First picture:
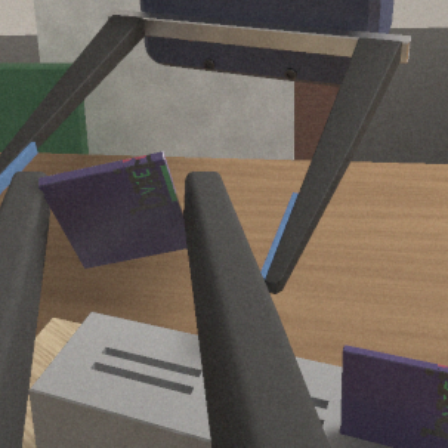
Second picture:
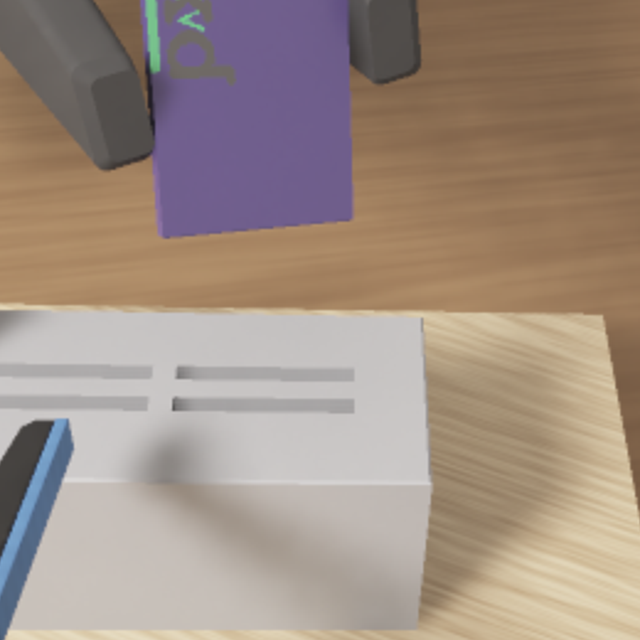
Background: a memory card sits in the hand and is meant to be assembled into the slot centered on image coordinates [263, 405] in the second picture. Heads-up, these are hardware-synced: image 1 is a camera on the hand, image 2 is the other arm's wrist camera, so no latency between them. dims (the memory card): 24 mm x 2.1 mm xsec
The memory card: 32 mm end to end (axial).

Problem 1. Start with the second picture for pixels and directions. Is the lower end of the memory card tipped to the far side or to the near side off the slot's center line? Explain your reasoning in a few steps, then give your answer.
If it were straight, the memory card would be seen about 49° from end-on
It's seen about 80° from end-on
Its tail end leans 80 - 49 = 31° to the far side, so its lower end points to the near side
Final answer: Near side
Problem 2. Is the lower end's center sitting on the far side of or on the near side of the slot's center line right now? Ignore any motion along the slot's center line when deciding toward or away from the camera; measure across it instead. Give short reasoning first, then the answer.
The second picture: lower end at (258, 228), slot at (263, 405)
The first picture: lower end at (138, 254), slot at (150, 361)
Let g be the gap along the axis, d the offset away from the second picture's camera, and s the offset to the right in the second picture
s ≈ 0.3 mm
In the second picture it looks 21.1 mm out along the axis: 0.66 g + 0.75 d = 21.1
In the first picture it looks 21.8 mm out along the axis: 0.78 g - 0.58 d + 0.22 s = 21.8
Solving: g = 29.5 mm, d = 2.2 mm
Final answer: Far side
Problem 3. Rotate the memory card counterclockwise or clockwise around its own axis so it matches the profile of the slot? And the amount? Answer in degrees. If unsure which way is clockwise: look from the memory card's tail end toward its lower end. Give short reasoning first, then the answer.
Across its lower end, its midline runs from (160, 237) to (350, 219)
Matched to the slot, that would run from (156, 230) to (359, 226)
So it's rolled about 25° counterclockwise
Final answer: Clockwise, 25°
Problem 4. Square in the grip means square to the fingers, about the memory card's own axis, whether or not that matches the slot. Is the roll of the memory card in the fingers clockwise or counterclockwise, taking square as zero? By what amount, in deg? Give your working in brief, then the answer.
Across its lower end, its midline runs from (160, 237) to (350, 219)
Square in the fingers, that would run from (158, 236) to (352, 220)
So it's rolled about 5° counterclockwise
Final answer: Counterclockwise, 5°
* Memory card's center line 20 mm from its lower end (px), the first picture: (115, 204)
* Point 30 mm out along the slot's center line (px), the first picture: (142, 247)
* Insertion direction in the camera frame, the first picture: [0.07, 0.95, 0.30]
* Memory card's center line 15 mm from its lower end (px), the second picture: (252, 99)
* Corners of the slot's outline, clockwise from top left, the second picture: (173, 396), (354, 399), (354, 413), (171, 411)
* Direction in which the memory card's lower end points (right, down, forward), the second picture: [0.01, 0.95, 0.31]
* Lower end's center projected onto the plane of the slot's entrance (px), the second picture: (265, 393)
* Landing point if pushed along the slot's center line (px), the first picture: (146, 367)
